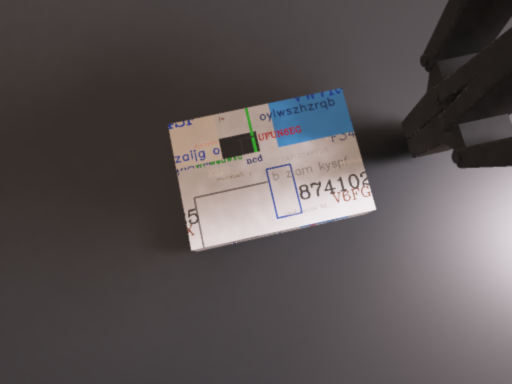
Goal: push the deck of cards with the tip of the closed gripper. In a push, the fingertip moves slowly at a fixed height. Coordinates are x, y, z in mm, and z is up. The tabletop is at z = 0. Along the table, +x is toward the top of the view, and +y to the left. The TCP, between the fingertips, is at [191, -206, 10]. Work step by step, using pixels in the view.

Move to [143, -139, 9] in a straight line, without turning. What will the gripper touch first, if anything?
Path of the gripper's tip: [425, 136] to [287, 235]
Height above the table: 10 mm to 9 mm
After 30 mm, a finger hits the deck of cards at [369, 191].
Answer: The deck of cards
